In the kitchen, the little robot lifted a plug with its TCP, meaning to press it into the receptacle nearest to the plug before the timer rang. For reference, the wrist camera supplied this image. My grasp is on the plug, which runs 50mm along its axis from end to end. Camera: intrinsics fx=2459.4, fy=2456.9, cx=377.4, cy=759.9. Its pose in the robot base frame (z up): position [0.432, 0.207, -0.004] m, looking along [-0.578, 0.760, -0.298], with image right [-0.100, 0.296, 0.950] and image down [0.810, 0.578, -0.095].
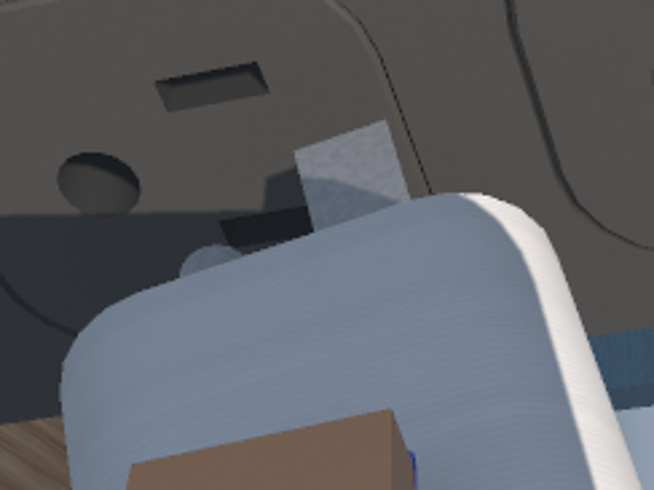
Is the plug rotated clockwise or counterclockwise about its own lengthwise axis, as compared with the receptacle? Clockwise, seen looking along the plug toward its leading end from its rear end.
clockwise

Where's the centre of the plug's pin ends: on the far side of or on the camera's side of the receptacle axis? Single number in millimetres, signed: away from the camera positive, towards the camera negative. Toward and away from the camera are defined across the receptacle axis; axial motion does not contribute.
-4.1

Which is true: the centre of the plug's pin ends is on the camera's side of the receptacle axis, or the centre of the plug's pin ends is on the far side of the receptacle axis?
camera's side

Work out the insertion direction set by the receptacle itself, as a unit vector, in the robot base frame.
[-1.00, 0.00, 0.00]

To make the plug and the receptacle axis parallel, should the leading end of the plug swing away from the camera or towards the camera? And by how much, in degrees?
towards, 11°

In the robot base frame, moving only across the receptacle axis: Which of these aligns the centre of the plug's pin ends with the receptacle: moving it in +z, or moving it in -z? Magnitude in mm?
-z, 9.9 mm

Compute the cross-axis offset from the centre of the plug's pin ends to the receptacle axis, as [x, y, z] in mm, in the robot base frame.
[0.0, -0.7, -9.9]

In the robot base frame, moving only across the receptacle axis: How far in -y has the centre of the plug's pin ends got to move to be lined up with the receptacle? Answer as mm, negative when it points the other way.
0.7

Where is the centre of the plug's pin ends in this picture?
(296, 242)

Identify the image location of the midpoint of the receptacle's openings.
(175, 171)

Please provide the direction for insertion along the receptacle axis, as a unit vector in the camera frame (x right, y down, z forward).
[0.10, -0.81, 0.58]

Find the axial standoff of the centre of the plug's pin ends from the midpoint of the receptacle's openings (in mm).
8.8 mm

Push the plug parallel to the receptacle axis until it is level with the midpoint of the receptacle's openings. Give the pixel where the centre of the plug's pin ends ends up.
(311, 154)
